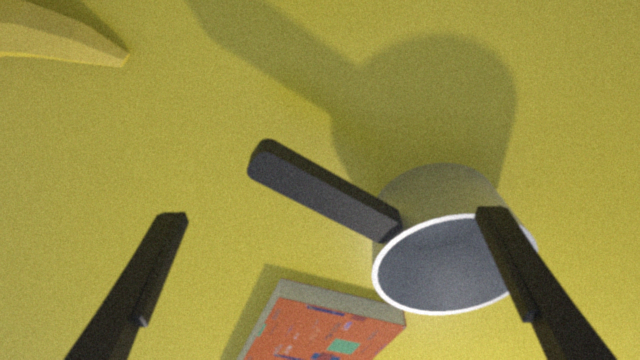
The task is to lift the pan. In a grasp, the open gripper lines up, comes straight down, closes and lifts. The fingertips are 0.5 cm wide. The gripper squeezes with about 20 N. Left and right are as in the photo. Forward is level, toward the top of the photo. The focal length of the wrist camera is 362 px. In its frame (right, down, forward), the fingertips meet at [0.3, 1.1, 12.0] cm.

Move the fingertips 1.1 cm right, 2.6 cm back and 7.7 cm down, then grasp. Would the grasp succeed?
No
